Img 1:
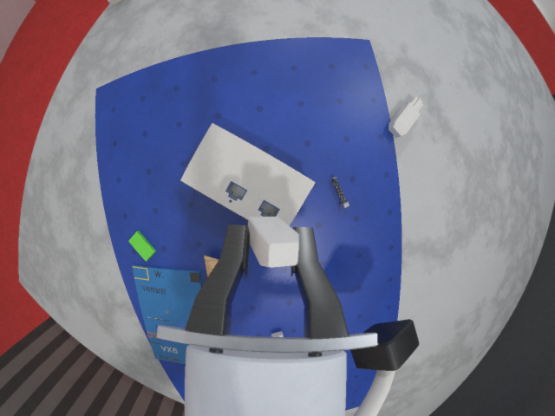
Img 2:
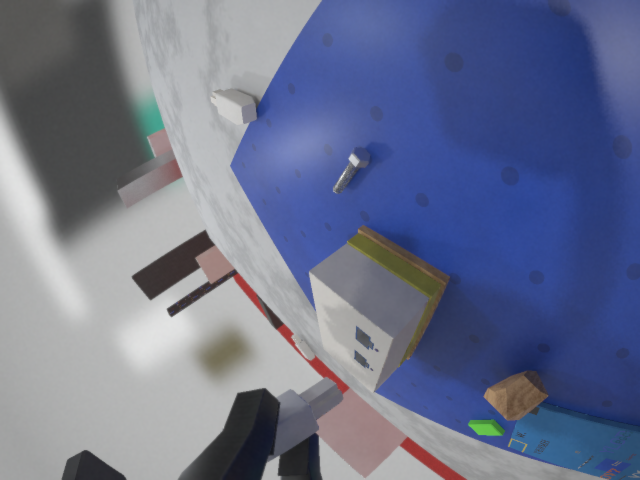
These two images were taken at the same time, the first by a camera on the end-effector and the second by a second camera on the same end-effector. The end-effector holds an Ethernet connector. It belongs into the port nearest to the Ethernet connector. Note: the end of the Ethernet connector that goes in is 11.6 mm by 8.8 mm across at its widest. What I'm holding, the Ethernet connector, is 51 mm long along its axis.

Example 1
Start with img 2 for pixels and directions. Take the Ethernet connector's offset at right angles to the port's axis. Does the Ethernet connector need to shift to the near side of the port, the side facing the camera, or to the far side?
near
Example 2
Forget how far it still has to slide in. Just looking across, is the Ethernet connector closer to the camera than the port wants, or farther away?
farther away
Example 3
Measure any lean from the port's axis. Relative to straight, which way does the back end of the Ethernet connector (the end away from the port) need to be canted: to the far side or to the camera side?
Far side
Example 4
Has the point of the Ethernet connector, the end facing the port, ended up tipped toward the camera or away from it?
Away from it
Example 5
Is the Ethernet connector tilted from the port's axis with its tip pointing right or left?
Right
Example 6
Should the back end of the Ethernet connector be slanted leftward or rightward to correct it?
It should be slanted rightward.
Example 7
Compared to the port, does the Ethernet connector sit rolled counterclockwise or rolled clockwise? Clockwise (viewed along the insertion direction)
Counterclockwise
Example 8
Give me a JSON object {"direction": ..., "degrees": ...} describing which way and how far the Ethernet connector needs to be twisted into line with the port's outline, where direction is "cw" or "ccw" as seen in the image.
{"direction": "cw", "degrees": 29}
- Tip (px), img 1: x=258, y=222
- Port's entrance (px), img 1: x=269, y=209
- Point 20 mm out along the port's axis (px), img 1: x=269, y=214
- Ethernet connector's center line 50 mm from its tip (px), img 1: x=283, y=253
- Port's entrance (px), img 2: x=362, y=338
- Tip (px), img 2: x=334, y=389
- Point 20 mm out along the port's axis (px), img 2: x=329, y=368
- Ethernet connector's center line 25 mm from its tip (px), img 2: x=284, y=422
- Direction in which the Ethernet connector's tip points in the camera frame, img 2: [0.77, -0.30, 0.56]
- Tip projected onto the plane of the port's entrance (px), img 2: x=374, y=351
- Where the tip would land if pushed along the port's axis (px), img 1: x=258, y=215
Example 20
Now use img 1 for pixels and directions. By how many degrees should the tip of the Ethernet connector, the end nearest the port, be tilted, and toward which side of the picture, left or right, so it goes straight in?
13° to the right
